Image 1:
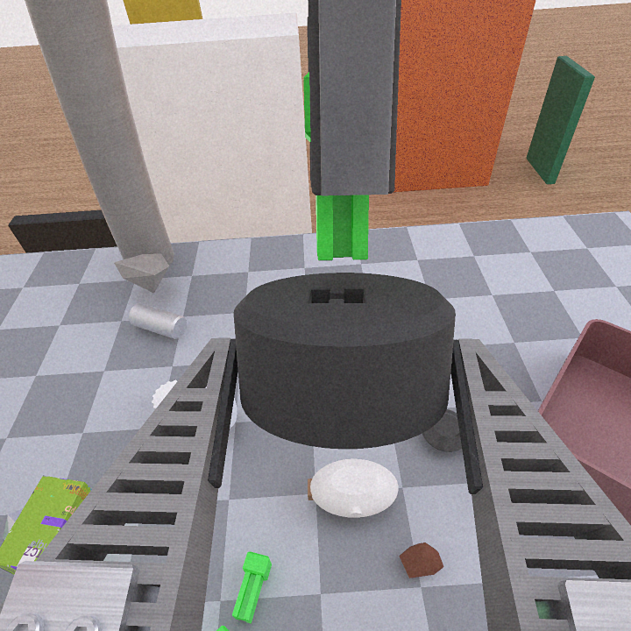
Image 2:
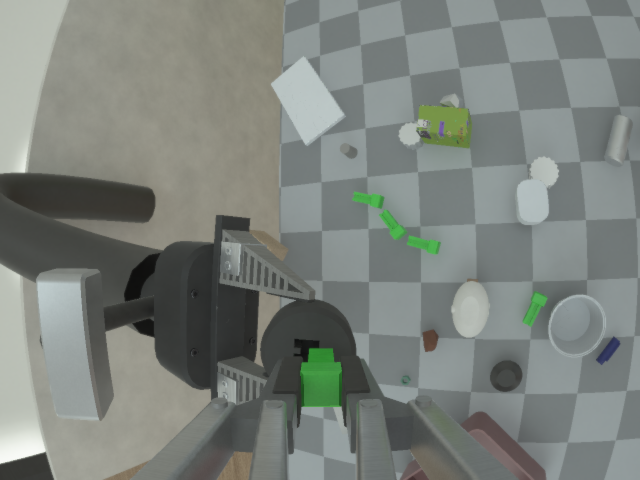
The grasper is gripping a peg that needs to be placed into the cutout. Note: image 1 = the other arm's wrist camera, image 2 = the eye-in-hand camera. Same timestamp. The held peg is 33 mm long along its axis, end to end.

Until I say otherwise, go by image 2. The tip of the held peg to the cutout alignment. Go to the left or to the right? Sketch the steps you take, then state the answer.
Tip at (321, 359), cutout at (306, 351)
Gap along the axis ≈ 6.7 mm
Pushed straight in, it lands at (321, 354)
Its miss has a component of 15.0 px to the right
Scale that way ≈ 2.24 px/mm
Offset = 15.0 / 2.24 = 6.7 mm
Answer: left

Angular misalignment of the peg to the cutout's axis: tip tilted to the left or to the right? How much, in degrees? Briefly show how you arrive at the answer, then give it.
Tip at (321, 359)
30 mm back along its center line: (321, 386)
If it were straight, that would be at (321, 386)
The difference has a component of 0.0 px to the left
At about 2.88 px/mm, that's 0.0 / 2.88 = 0.0 mm
Its back end leans asin(0.0 / 30) = 0° that way
Answer: 0°

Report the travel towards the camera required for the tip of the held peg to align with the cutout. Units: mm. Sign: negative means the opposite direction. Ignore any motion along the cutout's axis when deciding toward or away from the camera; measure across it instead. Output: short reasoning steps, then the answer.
Image 2: tip at (321, 359), cutout at (306, 351)
Image 1: tip at (341, 255), cutout at (336, 295)
Let g be the gap along the axis, d the offset away from image 2's camera, and s the offset to the right in image 2
s ≈ 6.7 mm
In image 2 it looks 2.5 mm out along the axis: 0.31 g + 0.95 d - 0.06 s = 2.5
In image 1 it looks 8.2 mm out along the axis: 0.96 g + 0.27 s = 8.2
Solving: g = 6.7 mm, d = 0.9 mm
Answer: 0.9

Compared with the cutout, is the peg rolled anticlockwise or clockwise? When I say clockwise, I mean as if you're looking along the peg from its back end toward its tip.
anticlockwise

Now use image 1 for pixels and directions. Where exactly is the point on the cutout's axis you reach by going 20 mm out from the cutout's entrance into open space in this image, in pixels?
(336, 191)

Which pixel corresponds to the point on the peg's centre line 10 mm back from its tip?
(341, 206)

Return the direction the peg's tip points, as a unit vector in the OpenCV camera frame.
[0.02, 0.95, 0.31]

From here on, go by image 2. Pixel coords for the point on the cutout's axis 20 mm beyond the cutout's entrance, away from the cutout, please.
(304, 367)

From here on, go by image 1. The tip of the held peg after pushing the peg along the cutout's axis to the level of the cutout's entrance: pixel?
(341, 286)

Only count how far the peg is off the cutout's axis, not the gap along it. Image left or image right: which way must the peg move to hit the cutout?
Image left
